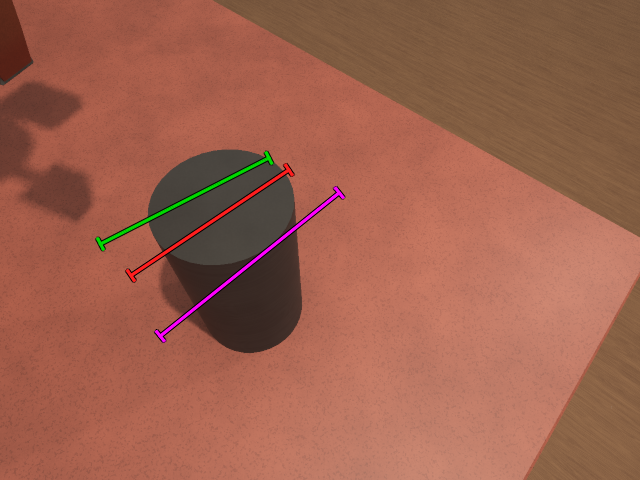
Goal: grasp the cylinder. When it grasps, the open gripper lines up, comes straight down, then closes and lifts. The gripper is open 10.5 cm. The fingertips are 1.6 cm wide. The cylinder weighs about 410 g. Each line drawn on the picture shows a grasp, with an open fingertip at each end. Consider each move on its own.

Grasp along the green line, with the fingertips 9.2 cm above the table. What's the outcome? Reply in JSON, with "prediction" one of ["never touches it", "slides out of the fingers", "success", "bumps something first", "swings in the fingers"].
{"prediction": "slides out of the fingers"}

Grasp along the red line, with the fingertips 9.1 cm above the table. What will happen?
It's held firmly, and lifts cleanly.
